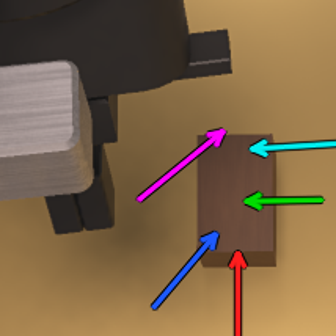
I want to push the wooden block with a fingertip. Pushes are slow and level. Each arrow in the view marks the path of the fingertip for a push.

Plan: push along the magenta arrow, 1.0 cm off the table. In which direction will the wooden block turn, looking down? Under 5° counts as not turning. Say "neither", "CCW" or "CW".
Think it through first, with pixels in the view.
The push goes from (139, 199) to (222, 131).
In the view, it goes mostly right.
The center of mass is at (237, 201).
The push's line passes above the center of mass.
Pushing right, above the center of mass, turns it clockwise.
Answer: CW
